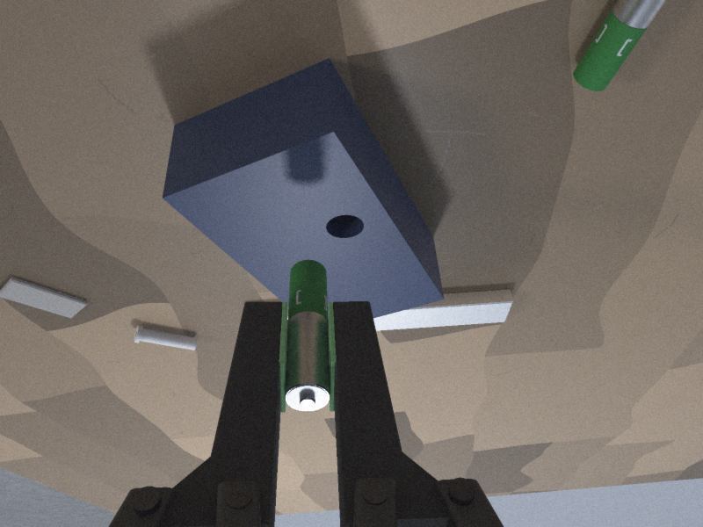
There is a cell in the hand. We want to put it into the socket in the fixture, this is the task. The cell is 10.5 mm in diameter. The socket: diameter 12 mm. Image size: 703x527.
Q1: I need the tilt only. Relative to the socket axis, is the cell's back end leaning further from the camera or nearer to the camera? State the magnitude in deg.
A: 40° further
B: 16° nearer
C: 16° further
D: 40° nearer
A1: B
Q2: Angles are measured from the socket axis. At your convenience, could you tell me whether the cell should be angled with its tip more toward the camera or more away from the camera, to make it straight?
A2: Toward
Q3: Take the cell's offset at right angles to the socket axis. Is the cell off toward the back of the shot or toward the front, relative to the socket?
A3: Toward the front
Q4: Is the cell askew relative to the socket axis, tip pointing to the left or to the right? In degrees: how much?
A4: 0°
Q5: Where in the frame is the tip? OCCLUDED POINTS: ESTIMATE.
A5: (308, 272)
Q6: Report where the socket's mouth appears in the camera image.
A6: (345, 226)
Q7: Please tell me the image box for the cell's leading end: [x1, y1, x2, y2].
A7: [290, 259, 325, 285]
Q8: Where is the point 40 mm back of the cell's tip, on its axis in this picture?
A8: (307, 384)
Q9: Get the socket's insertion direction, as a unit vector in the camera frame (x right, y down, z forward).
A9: [-0.06, -0.83, 0.56]
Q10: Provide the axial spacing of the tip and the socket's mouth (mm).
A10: 19.7 mm
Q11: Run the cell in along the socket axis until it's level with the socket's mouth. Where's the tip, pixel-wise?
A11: (307, 219)
